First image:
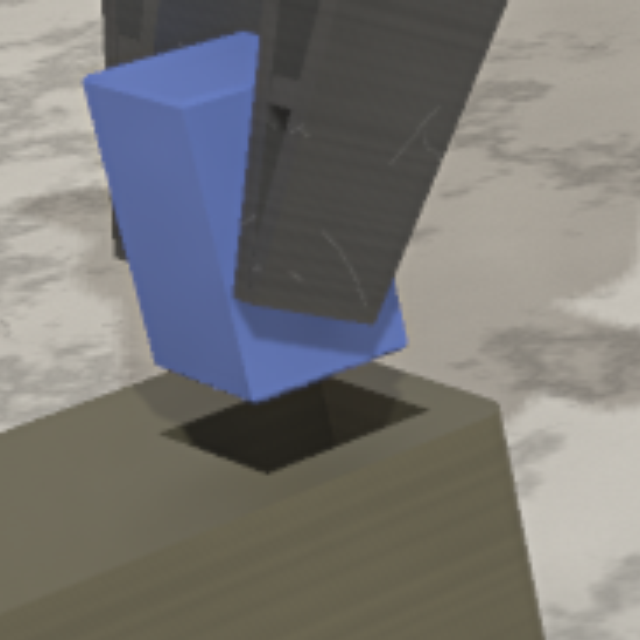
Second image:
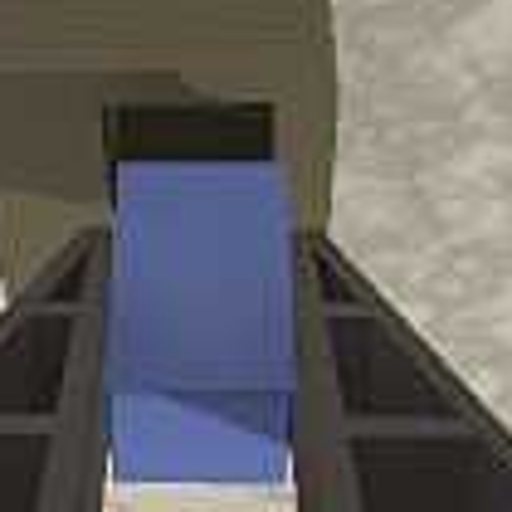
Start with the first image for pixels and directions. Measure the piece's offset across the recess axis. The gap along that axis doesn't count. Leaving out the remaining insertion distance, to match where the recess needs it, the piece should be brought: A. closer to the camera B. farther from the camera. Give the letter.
B
